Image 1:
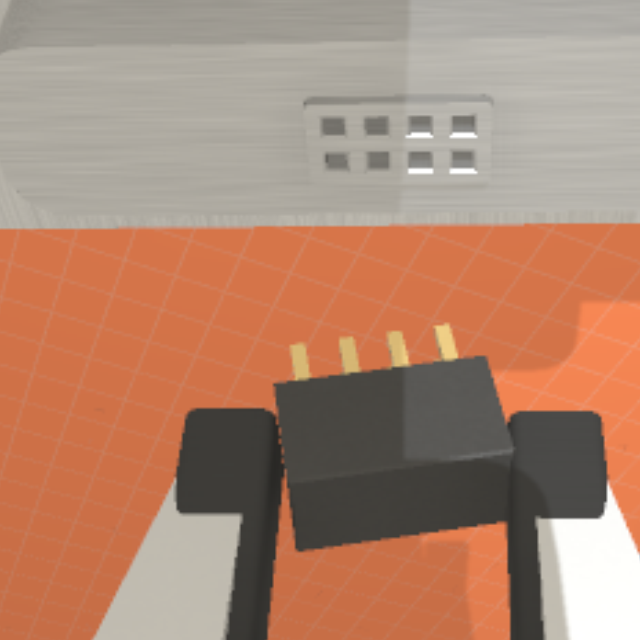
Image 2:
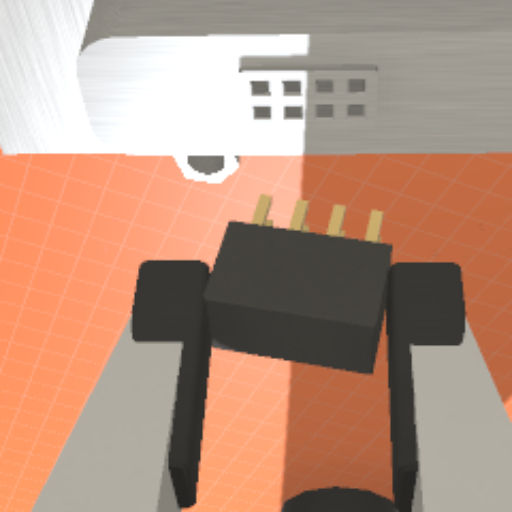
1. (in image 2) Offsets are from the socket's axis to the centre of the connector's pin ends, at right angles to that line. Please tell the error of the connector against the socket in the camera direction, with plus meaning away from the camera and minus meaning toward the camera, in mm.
-4.6 mm
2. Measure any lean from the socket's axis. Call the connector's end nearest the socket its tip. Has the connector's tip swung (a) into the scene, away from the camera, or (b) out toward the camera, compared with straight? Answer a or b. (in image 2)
b
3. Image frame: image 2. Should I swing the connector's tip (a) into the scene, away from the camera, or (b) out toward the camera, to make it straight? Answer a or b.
a
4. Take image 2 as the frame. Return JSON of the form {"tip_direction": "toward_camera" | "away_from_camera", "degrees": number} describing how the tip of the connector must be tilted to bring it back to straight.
{"tip_direction": "away_from_camera", "degrees": 2}
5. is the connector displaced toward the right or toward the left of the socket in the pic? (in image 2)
toward the right
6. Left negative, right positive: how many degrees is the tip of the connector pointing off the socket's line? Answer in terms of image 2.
11°
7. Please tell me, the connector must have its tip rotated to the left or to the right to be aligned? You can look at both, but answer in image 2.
To the left.
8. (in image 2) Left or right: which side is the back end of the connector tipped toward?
Left
